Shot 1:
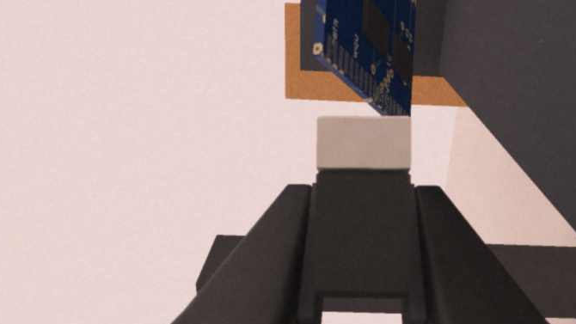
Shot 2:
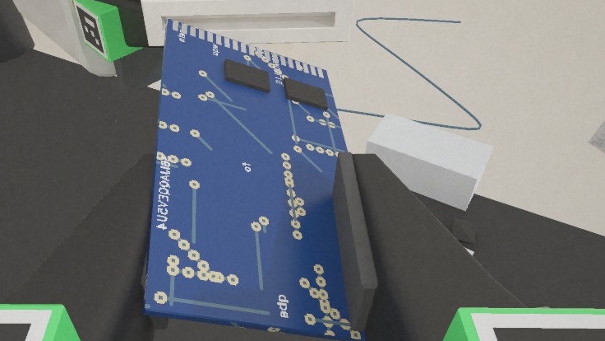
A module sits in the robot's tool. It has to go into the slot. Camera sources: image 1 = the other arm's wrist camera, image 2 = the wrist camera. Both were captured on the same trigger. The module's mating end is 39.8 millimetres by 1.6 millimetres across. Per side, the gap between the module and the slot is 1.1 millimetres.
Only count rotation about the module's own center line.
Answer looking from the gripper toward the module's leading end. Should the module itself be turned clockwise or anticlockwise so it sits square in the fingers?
anticlockwise
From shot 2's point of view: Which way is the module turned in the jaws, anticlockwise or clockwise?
clockwise
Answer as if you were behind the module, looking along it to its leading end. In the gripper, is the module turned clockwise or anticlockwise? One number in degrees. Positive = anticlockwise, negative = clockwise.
-24
